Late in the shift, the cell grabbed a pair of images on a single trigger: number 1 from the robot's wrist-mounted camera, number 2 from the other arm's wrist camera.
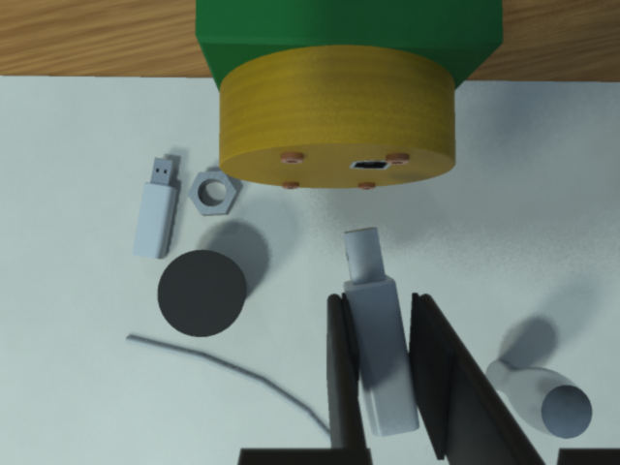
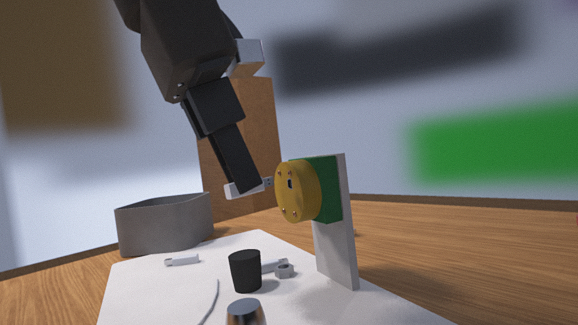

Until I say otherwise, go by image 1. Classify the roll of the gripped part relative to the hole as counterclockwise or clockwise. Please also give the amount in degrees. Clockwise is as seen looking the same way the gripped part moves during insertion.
3° counterclockwise

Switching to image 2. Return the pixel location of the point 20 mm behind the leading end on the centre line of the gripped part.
(253, 185)

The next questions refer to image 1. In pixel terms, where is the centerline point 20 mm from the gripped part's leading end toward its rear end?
(373, 314)

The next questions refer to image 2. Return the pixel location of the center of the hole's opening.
(289, 183)

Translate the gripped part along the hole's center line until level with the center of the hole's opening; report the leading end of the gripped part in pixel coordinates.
(287, 178)

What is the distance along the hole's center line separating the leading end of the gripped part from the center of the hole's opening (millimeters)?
16

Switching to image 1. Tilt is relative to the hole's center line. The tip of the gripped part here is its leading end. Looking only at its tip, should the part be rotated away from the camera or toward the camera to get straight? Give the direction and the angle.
Away from the camera, 5°

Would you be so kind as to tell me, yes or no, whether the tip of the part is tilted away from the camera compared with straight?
No

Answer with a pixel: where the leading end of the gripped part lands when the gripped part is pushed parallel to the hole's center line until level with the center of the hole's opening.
(358, 160)

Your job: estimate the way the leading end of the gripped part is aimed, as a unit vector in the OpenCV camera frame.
[-0.17, -0.98, -0.02]

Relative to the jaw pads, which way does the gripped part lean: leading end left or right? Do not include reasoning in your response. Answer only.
left

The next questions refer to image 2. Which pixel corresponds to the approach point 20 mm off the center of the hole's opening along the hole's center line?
(270, 187)

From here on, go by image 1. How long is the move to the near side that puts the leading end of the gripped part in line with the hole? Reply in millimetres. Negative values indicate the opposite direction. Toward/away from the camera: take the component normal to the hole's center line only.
-6

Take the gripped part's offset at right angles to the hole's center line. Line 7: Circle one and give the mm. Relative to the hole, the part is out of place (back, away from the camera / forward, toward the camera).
Forward, toward the camera, 6 mm

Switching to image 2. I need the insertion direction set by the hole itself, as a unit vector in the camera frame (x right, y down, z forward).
[0.89, -0.12, 0.44]

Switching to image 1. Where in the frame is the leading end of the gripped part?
(358, 229)

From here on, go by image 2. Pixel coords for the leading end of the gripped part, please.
(271, 180)

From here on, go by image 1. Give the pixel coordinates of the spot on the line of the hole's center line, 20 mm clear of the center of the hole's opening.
(371, 246)

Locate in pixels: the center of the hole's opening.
(370, 164)

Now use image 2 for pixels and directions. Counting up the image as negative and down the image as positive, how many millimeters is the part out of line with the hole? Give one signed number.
-6 mm

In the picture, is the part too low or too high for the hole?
It's too high in the picture.

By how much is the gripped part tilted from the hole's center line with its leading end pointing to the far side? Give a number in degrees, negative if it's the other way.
10

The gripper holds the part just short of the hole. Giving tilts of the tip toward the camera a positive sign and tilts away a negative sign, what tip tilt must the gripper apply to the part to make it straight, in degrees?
+10°
